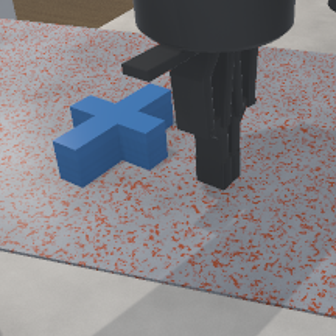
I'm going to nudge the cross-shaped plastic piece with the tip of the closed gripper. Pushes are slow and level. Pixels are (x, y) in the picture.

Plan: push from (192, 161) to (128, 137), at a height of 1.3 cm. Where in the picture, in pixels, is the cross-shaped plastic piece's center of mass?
(118, 131)

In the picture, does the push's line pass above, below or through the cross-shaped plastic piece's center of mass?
Through it

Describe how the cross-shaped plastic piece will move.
It slides along with almost no turn.
